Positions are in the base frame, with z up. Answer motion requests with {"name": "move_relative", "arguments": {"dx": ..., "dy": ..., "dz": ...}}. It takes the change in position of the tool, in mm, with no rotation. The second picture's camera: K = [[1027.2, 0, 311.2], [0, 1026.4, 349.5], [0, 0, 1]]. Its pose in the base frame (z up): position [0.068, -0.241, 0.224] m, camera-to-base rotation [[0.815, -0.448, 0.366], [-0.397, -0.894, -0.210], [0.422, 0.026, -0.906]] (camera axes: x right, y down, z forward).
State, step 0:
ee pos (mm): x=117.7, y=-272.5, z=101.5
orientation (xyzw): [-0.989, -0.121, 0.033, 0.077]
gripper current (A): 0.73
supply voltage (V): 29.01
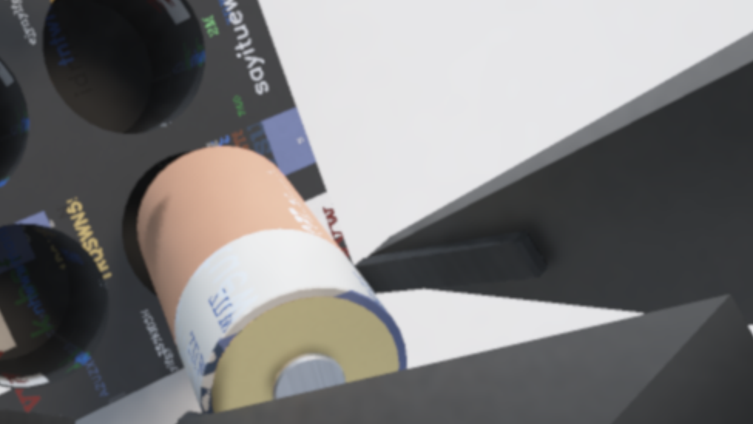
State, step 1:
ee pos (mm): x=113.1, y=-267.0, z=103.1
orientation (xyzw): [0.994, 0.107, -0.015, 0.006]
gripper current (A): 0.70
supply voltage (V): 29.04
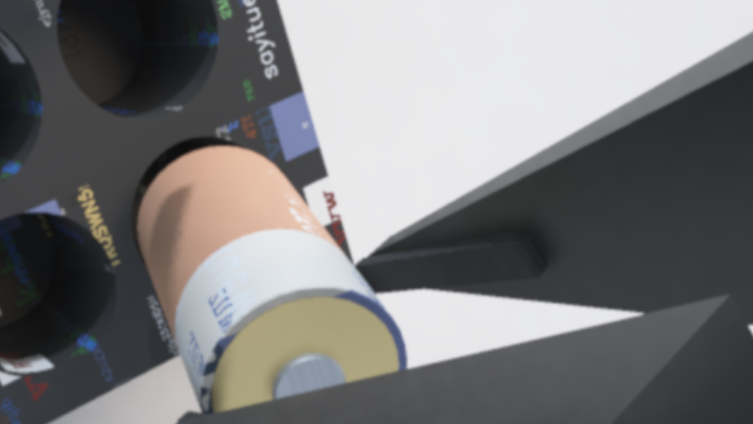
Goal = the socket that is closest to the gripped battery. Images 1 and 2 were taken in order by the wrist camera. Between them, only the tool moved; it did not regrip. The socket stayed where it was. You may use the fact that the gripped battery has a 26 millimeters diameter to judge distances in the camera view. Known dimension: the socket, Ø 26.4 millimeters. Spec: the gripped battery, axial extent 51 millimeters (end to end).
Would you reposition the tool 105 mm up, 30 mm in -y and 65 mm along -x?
{"name": "move_relative", "arguments": {"dx": -65.0, "dy": -30.0, "dz": 105.0}}
